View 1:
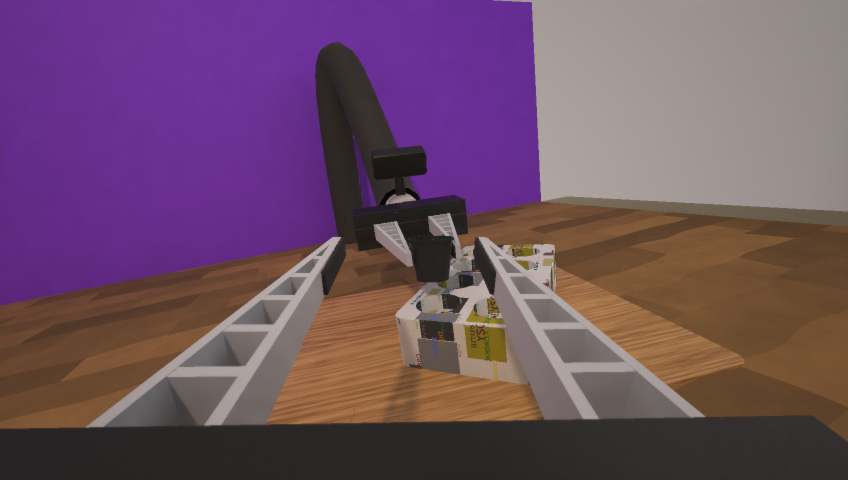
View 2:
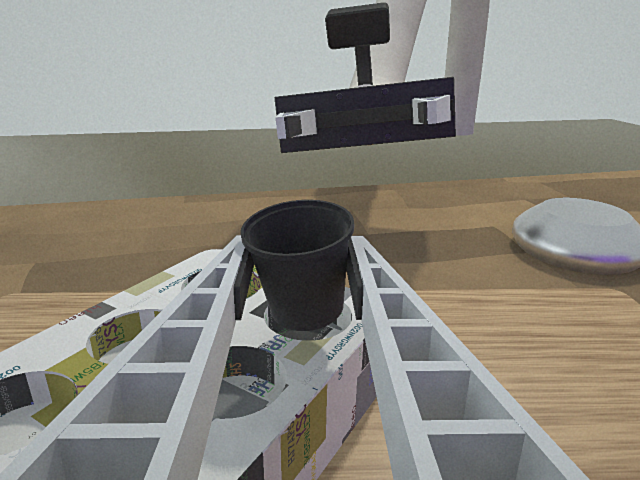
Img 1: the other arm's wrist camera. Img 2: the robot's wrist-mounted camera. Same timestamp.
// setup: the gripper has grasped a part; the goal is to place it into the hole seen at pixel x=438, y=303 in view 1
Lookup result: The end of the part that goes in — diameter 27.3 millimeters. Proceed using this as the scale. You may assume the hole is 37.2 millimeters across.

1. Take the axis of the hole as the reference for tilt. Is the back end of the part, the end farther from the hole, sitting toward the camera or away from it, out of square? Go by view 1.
Away from it

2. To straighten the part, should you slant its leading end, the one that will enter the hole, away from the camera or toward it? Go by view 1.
away

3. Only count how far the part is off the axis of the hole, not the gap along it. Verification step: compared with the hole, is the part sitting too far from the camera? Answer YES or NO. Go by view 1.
YES

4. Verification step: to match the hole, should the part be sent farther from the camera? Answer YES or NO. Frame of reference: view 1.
NO

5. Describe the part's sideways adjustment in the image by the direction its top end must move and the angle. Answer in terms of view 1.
Left, 5°

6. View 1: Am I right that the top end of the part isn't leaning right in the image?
No

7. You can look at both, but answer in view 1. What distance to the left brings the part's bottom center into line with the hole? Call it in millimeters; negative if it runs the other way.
-2

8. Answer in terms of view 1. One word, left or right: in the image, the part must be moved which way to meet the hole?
right
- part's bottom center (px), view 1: (432, 278)
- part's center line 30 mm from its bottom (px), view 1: (431, 243)
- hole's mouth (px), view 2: (308, 314)
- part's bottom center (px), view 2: (307, 306)
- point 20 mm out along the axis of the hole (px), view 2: (308, 272)
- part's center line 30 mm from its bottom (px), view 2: (298, 238)
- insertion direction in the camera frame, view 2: [-0.02, 0.91, 0.40]
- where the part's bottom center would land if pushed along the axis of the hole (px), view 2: (307, 339)
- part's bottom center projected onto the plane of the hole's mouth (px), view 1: (434, 295)
